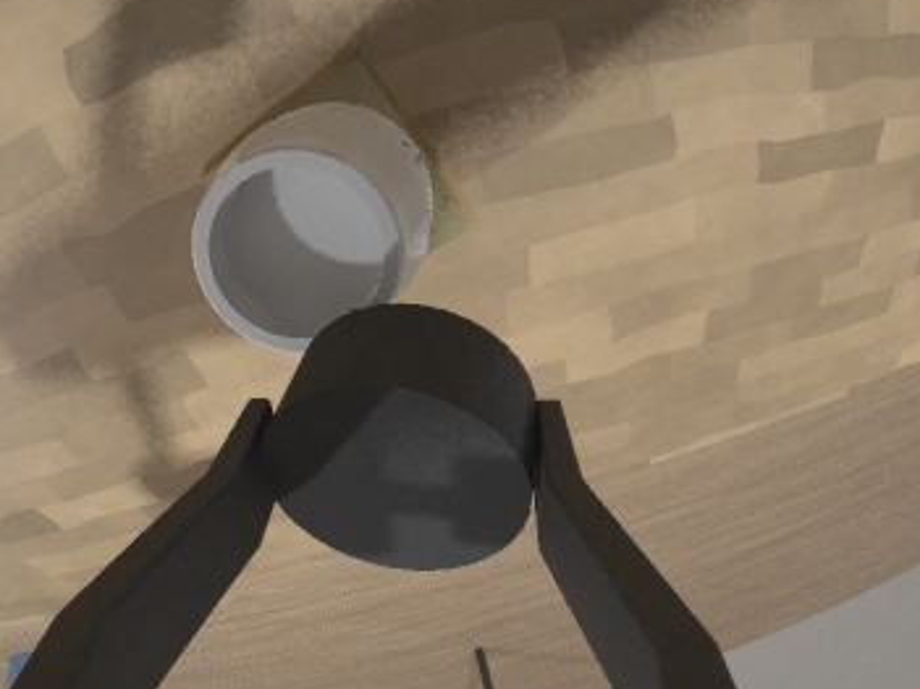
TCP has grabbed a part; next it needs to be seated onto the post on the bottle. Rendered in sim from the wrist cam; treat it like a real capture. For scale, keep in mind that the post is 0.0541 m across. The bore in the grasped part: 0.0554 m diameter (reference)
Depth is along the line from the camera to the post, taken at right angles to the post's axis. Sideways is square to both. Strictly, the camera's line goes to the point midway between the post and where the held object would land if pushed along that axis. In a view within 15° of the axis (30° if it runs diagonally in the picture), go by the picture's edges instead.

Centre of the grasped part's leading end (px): (414, 405)
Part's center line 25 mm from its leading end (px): (394, 482)
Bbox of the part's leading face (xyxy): [299, 303, 536, 486]
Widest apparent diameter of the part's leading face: 242 px
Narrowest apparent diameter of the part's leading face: 178 px
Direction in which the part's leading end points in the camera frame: [0.10, -0.63, 0.77]
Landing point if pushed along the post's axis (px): (417, 377)

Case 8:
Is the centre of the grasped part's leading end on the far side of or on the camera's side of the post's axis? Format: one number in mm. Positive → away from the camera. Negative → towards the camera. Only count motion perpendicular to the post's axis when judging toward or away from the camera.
21.5

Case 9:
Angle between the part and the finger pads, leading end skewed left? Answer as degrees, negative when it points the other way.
-6

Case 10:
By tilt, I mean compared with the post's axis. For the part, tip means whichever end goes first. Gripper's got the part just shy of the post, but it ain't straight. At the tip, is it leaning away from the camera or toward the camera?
Toward

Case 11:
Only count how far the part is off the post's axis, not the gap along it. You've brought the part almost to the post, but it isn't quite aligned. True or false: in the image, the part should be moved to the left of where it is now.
True
